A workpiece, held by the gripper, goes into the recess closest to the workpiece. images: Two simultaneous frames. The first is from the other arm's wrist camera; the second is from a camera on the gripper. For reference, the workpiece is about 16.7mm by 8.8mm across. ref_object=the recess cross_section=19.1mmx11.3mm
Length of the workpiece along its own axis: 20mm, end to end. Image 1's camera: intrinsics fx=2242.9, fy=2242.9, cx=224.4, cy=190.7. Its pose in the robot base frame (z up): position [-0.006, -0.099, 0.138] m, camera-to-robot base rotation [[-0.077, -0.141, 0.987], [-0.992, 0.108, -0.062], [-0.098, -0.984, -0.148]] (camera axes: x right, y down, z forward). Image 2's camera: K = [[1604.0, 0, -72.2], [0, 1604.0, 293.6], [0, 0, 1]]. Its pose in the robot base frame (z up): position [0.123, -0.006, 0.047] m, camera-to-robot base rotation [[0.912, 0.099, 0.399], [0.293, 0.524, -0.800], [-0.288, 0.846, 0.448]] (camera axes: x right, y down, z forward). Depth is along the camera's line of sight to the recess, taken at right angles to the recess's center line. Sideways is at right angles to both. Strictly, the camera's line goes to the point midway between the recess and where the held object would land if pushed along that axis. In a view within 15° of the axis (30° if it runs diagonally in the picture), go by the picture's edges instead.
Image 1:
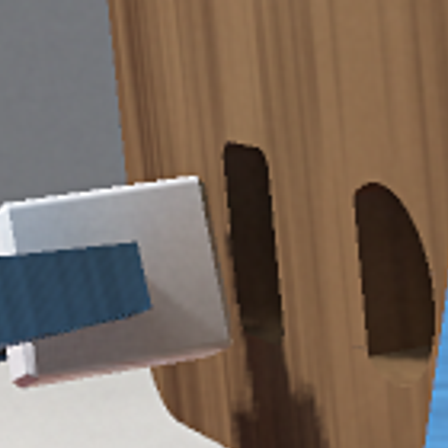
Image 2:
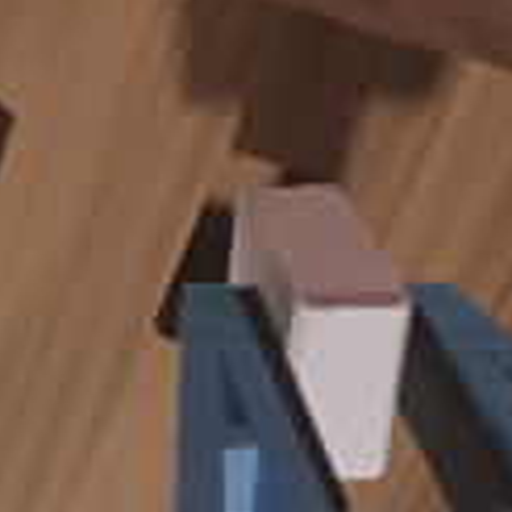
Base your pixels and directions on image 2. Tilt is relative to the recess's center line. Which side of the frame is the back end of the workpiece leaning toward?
Right
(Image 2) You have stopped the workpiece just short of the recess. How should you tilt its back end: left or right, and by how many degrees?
Left, 3°
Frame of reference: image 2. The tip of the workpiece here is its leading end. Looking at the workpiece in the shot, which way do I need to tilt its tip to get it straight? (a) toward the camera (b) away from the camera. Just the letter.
b
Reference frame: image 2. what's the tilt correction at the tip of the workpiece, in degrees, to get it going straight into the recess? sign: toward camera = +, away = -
-2°
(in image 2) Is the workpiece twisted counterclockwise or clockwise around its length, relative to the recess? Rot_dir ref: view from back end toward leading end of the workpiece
Counterclockwise
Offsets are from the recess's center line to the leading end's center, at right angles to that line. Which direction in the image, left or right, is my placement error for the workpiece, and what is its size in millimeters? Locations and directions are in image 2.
Right, 2.4 mm
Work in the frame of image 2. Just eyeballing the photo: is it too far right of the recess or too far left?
It's too far right.
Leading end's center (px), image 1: [209, 266]
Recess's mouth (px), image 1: [253, 242]
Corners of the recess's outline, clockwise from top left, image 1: [221, 139], [266, 149], [286, 349], [240, 330]
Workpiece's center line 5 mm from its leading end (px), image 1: [159, 274]
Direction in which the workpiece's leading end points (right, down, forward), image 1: [0.94, -0.14, 0.30]
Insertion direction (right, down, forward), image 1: [0.92, -0.15, 0.36]
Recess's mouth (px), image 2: [244, 261]
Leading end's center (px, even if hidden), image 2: [277, 269]
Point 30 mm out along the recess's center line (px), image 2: [315, 446]
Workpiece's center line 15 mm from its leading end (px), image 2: [325, 358]
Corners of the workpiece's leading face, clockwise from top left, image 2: [245, 192], [328, 190], [309, 342], [229, 345]
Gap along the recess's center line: 4.1 mm
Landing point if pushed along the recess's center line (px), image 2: [269, 248]
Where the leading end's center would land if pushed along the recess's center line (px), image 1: [248, 259]
